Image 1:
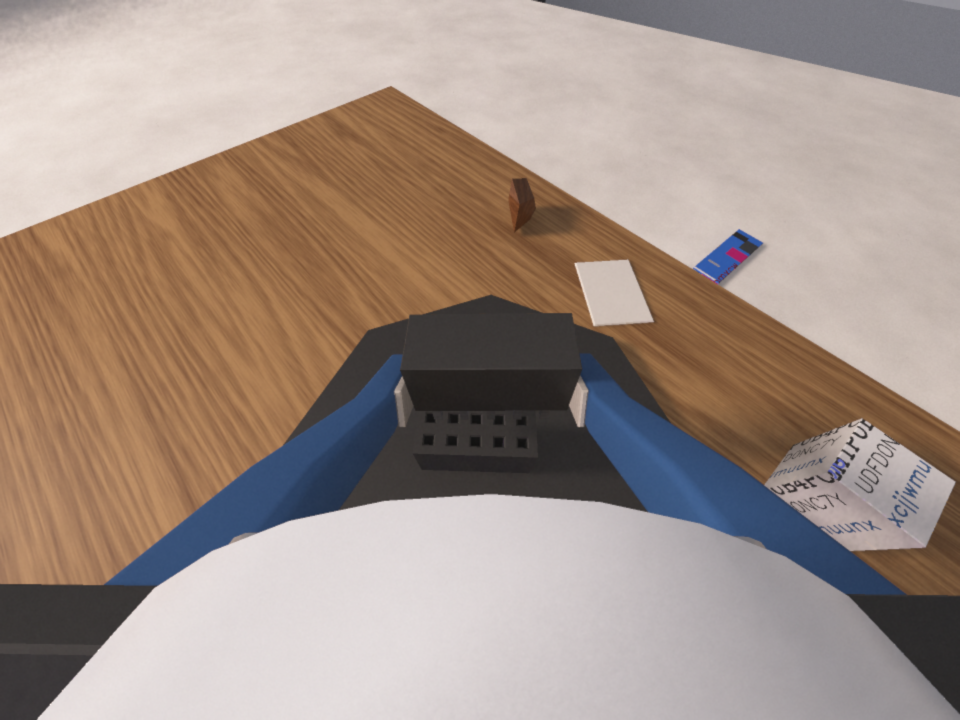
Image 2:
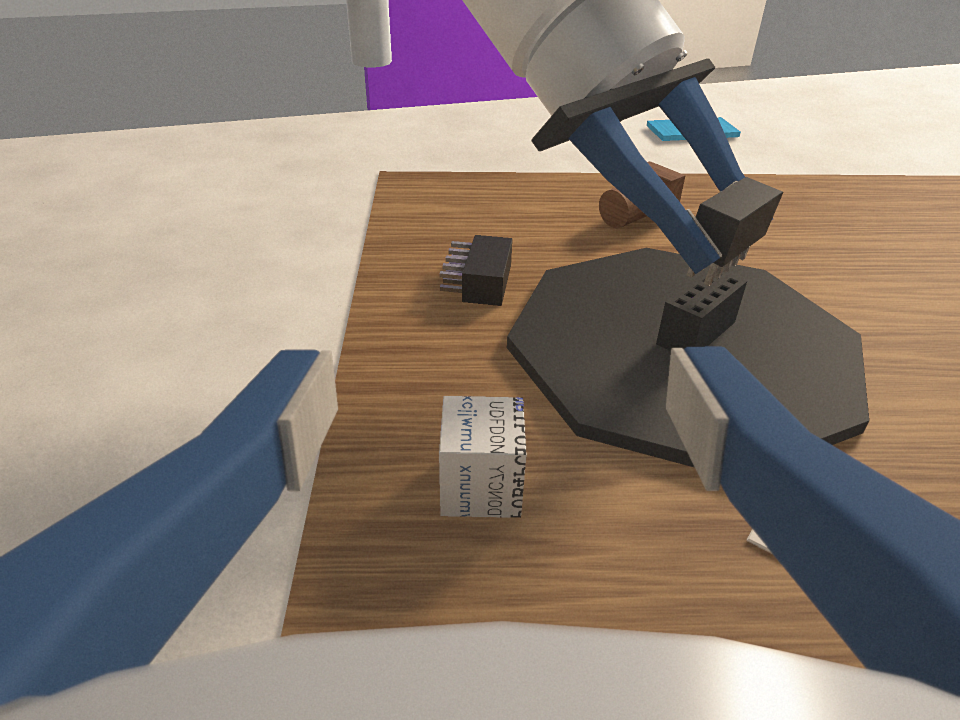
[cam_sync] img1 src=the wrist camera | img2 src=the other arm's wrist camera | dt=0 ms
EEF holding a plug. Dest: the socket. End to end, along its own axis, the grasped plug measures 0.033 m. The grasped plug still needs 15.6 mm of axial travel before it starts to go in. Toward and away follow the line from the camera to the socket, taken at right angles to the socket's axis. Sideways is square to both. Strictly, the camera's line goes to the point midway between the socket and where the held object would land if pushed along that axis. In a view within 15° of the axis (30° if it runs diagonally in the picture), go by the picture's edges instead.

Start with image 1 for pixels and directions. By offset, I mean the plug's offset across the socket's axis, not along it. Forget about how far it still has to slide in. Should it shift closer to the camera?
Yes
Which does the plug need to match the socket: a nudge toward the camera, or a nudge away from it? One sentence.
It needs a nudge toward the camera.
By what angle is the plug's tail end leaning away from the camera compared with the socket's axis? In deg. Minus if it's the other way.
5
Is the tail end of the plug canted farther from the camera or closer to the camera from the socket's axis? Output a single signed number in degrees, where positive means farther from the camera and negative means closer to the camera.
5
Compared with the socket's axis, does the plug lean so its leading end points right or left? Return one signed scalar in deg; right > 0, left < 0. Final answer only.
2
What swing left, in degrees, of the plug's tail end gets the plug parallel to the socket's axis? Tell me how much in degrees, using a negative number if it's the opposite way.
-2
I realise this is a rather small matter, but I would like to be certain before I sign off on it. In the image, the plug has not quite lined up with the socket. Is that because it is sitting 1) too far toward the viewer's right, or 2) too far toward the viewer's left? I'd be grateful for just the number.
1
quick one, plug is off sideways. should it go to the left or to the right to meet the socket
to the left
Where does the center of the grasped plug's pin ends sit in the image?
x=490, y=404
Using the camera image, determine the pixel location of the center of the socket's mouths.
x=476, y=429
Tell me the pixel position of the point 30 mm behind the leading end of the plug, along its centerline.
x=490, y=345
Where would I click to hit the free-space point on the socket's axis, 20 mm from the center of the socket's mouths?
x=476, y=407
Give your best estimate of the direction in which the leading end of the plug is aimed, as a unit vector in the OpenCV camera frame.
[0.03, 0.58, 0.82]
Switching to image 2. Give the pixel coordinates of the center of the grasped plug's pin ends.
x=716, y=266
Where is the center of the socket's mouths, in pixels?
x=707, y=291
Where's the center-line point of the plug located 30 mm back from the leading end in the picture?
x=741, y=203
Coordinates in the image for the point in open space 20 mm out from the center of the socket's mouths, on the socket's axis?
x=717, y=251
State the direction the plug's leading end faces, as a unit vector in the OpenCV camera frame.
[-0.11, 0.76, 0.64]
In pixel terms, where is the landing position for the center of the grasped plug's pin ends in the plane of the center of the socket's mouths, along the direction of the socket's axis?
x=708, y=297
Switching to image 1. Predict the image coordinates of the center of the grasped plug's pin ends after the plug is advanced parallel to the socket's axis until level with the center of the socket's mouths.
x=489, y=422
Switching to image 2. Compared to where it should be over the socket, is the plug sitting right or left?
right
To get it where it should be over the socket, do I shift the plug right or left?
left
